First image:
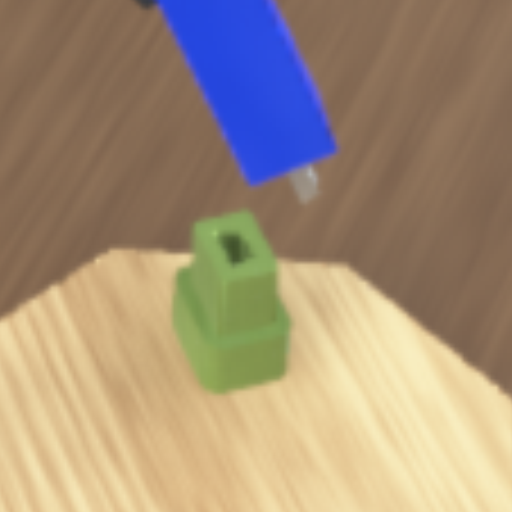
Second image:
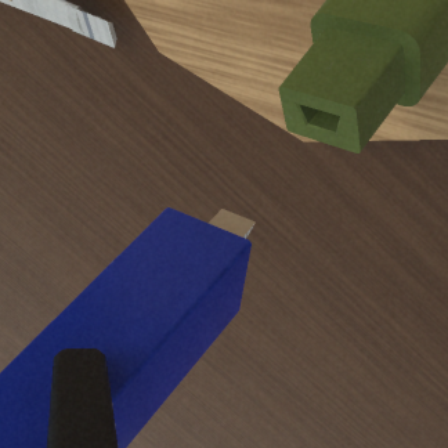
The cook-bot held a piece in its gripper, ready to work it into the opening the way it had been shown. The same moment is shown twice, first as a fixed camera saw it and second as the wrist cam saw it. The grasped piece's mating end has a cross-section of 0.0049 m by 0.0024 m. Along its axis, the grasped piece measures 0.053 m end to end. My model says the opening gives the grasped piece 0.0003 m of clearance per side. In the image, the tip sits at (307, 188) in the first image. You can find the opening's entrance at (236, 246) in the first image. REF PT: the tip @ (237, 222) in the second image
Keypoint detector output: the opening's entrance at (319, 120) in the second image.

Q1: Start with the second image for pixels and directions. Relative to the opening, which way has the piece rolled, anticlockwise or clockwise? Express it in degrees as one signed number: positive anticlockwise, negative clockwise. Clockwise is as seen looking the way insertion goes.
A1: -9

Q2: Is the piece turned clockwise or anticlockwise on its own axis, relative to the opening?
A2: clockwise

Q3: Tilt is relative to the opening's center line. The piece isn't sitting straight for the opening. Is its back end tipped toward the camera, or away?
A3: Toward

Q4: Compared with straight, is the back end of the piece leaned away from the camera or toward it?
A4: Toward the camera

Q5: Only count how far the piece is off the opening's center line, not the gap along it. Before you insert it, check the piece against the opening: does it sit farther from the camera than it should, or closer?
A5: Farther

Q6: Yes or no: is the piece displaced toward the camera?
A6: No
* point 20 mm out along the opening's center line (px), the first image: (244, 133)
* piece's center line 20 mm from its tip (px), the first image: (252, 75)
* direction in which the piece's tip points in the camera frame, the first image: [0.41, 0.76, 0.51]
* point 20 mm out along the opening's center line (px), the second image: (223, 245)
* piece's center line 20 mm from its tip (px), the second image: (155, 313)
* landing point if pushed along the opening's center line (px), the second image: (294, 148)
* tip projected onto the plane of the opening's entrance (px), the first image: (301, 260)

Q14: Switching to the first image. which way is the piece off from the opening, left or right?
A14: right

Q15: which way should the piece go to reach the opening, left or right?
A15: left
